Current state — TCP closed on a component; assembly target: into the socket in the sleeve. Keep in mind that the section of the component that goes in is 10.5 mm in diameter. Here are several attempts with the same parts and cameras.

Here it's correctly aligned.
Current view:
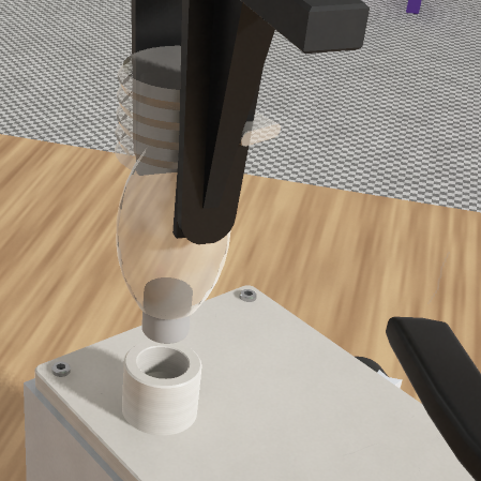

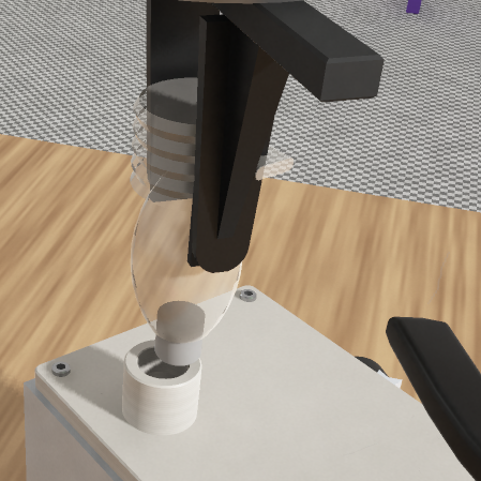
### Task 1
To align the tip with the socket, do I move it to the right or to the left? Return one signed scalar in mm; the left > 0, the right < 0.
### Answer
3.2

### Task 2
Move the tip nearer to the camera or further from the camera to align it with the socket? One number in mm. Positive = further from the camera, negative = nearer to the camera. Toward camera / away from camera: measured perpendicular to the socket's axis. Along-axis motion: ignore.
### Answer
-1.3
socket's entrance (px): (162, 361)
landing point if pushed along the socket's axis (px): (177, 359)
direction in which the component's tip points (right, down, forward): [0.00, 0.83, 0.56]

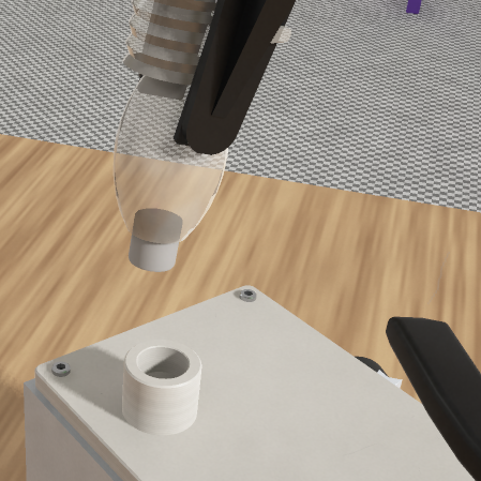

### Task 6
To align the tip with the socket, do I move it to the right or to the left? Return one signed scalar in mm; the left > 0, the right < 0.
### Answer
-4.2

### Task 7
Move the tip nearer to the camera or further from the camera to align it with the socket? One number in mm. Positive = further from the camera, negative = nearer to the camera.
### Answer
-8.1
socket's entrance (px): (162, 361)
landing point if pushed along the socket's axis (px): (146, 339)
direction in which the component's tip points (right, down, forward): [-0.11, 0.88, 0.46]

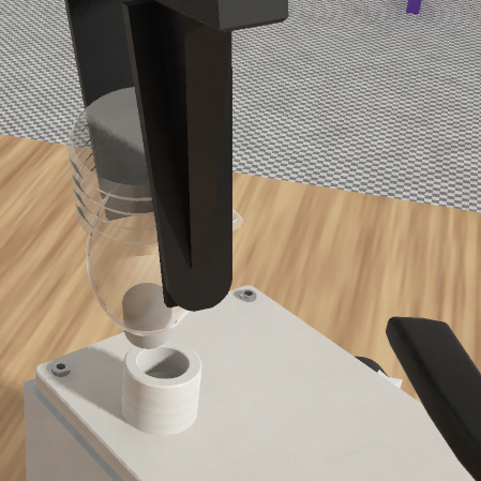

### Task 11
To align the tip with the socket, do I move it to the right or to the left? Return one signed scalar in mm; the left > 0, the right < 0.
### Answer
-3.8

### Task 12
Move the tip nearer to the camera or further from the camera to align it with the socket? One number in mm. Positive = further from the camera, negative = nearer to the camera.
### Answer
1.2
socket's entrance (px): (162, 361)
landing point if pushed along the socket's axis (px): (145, 363)
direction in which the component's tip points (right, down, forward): [0.09, 0.58, 0.81]

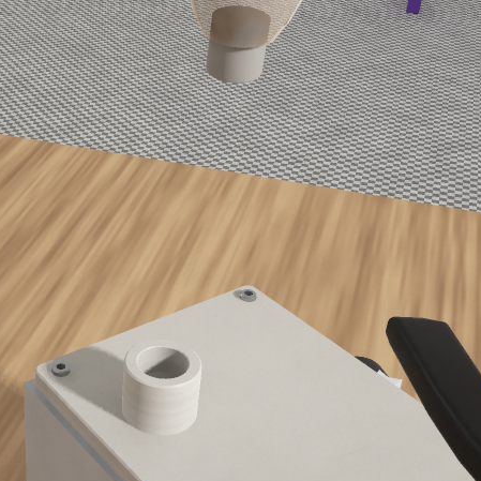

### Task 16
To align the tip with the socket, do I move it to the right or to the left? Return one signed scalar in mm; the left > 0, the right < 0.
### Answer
9.1

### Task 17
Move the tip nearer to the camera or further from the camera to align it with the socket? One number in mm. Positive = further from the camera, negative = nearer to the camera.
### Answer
-3.3
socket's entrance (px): (162, 361)
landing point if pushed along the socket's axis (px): (203, 357)
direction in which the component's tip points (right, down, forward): [-0.02, 0.78, 0.63]
